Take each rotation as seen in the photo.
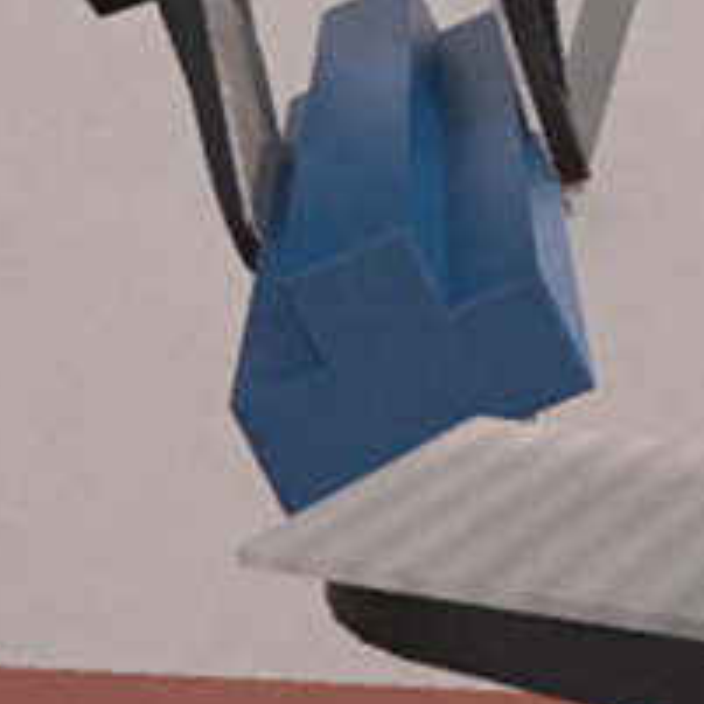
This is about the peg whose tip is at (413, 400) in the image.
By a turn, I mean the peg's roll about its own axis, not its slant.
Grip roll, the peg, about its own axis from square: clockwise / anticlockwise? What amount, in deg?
anticlockwise, 6°
